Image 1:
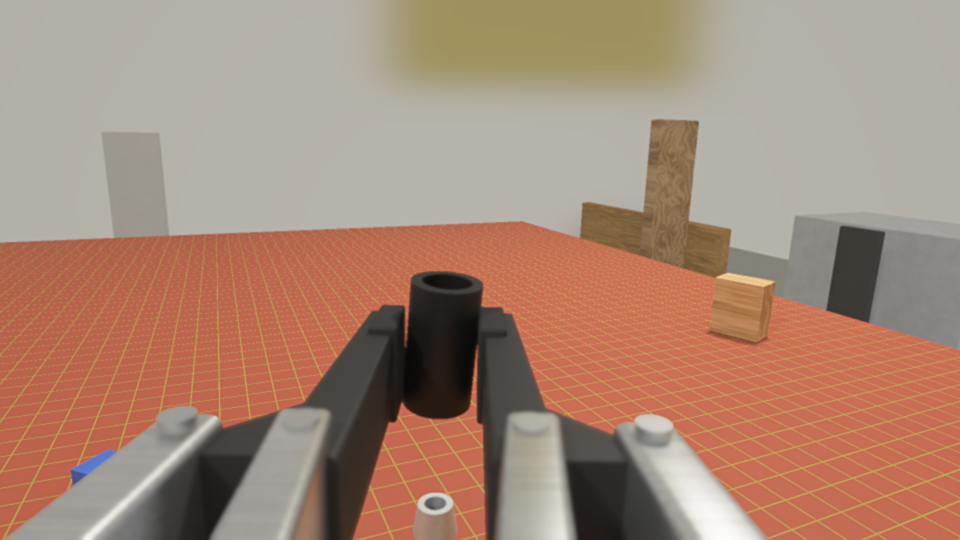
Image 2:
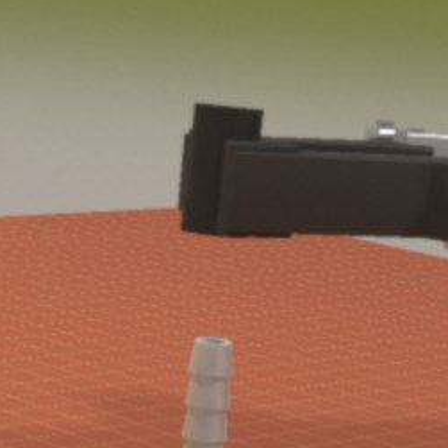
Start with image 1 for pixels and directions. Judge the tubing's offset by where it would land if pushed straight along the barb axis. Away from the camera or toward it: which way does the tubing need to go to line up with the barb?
toward
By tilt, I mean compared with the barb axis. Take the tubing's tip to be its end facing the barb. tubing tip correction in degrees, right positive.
4
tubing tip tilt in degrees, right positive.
-4
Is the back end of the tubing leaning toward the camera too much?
Yes
